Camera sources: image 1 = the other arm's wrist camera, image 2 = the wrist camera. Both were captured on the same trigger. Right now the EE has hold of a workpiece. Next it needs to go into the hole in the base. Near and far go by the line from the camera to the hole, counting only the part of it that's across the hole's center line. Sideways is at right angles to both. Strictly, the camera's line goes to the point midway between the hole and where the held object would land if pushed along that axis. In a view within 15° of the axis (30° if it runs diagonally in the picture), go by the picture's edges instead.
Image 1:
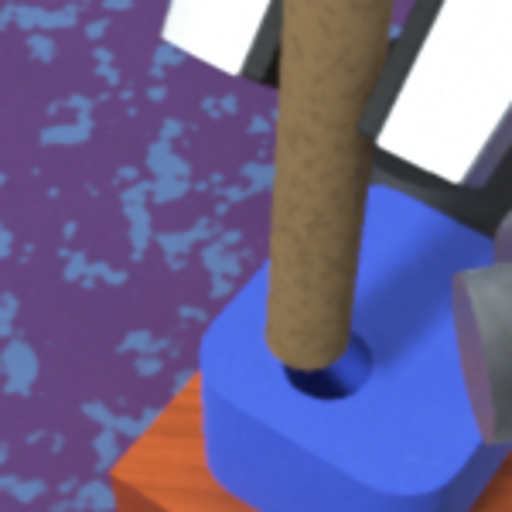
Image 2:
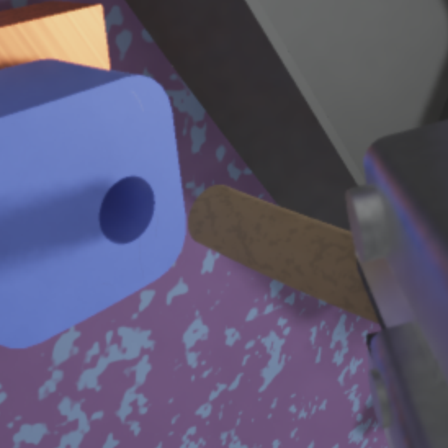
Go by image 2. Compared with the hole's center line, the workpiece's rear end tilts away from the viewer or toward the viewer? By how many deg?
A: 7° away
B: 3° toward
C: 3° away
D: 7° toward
B

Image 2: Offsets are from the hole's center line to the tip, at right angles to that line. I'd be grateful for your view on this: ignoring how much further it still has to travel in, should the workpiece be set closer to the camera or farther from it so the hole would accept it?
closer

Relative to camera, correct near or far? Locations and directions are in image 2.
Near

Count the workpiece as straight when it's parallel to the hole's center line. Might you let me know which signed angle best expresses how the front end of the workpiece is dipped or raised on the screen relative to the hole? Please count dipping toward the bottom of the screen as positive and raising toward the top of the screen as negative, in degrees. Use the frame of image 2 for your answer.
-5°

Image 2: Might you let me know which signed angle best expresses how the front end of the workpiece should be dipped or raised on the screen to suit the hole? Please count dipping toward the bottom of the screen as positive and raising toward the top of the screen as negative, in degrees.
+5°
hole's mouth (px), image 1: (327, 361)
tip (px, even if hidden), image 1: (306, 340)
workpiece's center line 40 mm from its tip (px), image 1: (336, 26)
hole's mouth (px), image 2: (127, 210)
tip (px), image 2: (210, 213)
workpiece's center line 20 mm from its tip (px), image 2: (325, 261)
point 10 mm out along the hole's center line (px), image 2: (177, 229)
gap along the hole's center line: 11.0 mm
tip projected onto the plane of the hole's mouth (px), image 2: (154, 195)
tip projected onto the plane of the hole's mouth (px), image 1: (303, 395)

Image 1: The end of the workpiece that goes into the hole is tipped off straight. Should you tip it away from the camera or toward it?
away

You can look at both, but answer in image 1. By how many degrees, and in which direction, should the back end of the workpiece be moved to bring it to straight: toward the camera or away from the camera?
6°, toward the camera
